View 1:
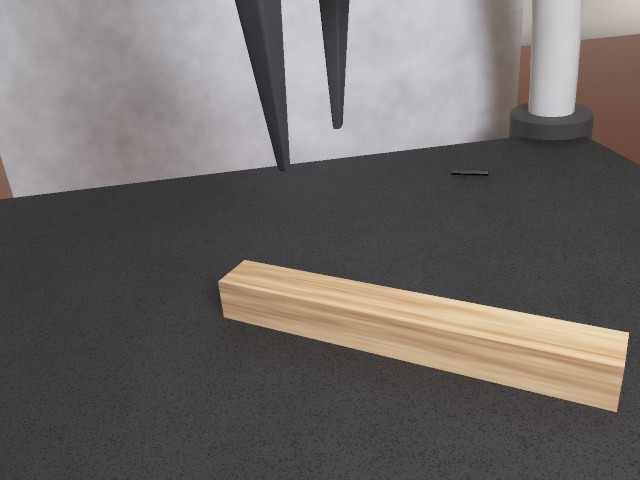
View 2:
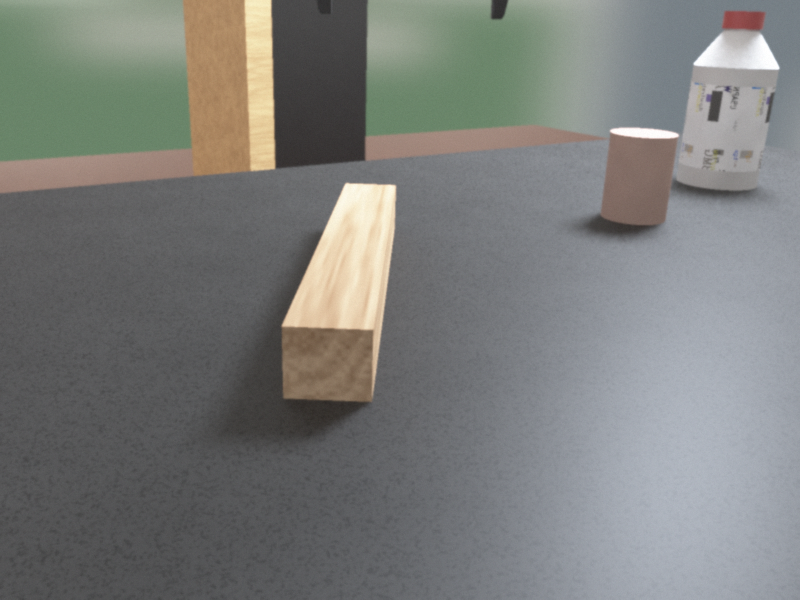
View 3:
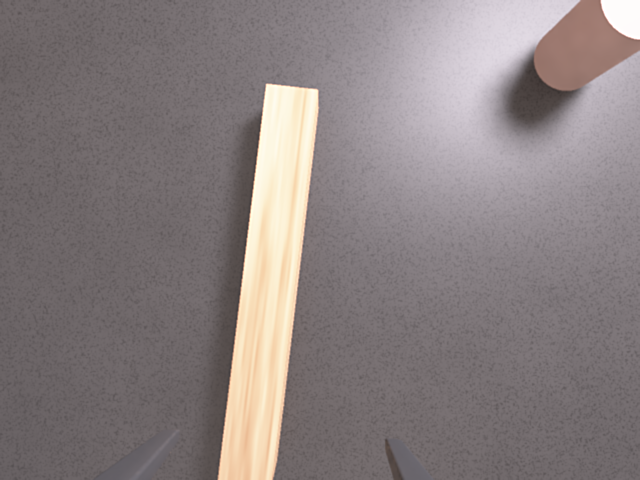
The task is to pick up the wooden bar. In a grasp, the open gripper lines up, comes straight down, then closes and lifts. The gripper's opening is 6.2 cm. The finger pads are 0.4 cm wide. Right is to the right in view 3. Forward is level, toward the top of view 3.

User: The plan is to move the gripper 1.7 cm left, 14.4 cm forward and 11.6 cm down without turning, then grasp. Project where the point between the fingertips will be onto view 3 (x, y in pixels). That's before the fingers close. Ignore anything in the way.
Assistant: [276, 116]

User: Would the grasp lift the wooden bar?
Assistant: Yes.
